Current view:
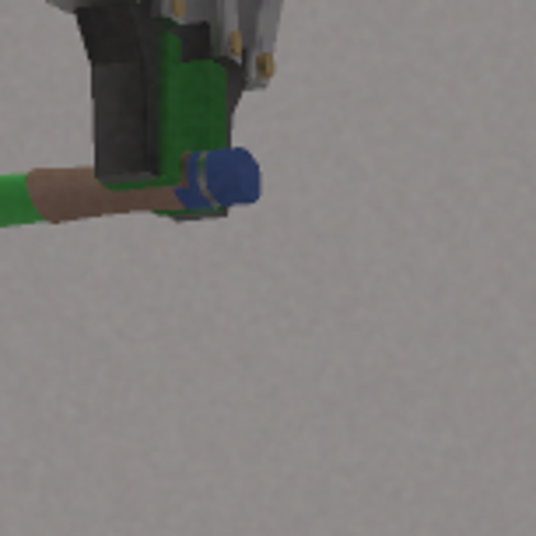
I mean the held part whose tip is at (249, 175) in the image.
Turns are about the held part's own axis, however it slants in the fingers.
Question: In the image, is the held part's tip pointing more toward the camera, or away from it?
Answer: Toward
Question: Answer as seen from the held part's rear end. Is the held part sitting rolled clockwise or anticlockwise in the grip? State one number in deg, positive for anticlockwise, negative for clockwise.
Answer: +12
